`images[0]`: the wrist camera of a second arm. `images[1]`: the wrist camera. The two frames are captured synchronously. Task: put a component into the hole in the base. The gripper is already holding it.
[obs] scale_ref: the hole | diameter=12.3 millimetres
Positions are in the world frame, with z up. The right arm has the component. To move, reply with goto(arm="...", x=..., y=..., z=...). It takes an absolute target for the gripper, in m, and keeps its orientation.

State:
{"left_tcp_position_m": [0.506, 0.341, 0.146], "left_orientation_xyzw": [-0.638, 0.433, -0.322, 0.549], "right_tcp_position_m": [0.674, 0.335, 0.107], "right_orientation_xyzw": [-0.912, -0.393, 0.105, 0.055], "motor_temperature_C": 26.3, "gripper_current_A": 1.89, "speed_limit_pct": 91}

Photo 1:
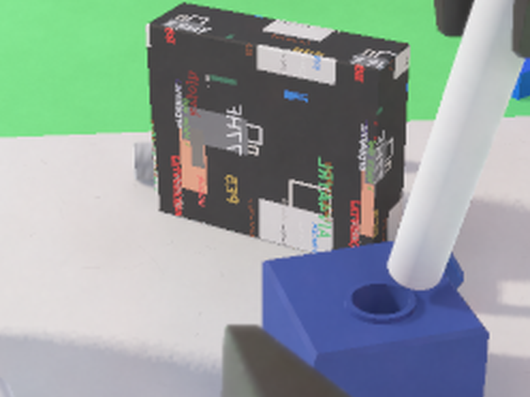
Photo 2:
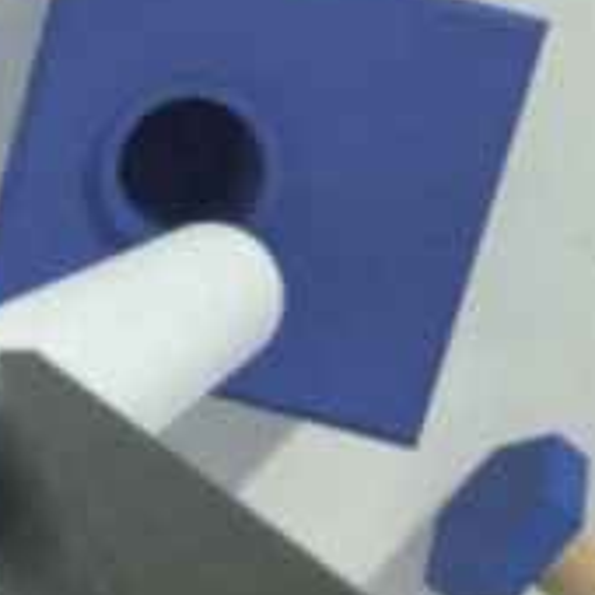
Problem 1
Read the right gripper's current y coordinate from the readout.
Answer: 0.335 m
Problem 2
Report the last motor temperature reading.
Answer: 26.3 C
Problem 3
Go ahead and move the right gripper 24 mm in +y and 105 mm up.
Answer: goto(arm="right", x=0.674, y=0.359, z=0.212)
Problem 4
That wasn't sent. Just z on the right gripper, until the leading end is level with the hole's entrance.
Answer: goto(arm="right", x=0.674, y=0.335, z=0.103)
